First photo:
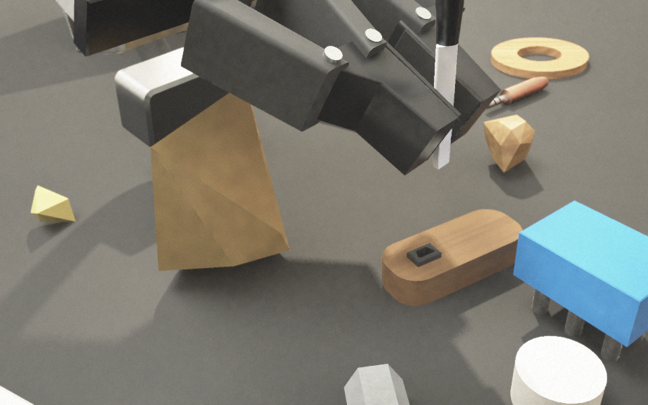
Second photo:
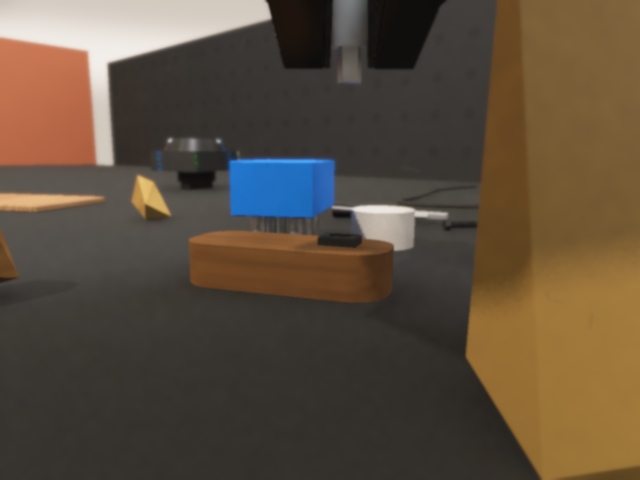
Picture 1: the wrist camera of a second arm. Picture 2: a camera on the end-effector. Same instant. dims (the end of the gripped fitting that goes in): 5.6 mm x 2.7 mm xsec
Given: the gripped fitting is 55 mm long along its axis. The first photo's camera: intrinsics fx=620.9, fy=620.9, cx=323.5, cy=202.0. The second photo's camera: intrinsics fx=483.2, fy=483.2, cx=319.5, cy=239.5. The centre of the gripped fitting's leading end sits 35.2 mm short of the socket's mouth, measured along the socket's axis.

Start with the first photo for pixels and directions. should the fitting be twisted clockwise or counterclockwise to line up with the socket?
clockwise
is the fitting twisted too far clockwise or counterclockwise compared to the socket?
counterclockwise
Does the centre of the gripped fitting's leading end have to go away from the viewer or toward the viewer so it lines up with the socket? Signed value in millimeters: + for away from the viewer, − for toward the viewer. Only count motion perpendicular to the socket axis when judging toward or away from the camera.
4.7
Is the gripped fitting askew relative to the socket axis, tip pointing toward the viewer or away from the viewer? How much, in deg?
Toward, 1.0°
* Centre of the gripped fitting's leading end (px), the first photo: (439, 164)
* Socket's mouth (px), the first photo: (424, 251)
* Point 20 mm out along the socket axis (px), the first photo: (425, 199)
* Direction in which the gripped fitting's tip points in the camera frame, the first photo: [0.05, 0.84, 0.54]
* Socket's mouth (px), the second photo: (340, 235)
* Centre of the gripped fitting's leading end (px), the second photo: (349, 82)
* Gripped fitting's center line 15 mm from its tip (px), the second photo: (349, 14)
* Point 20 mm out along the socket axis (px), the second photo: (341, 148)
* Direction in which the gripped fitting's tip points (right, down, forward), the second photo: [0.01, 0.98, 0.18]
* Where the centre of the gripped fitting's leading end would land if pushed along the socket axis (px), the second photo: (346, 231)
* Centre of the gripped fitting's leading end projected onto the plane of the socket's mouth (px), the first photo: (435, 261)
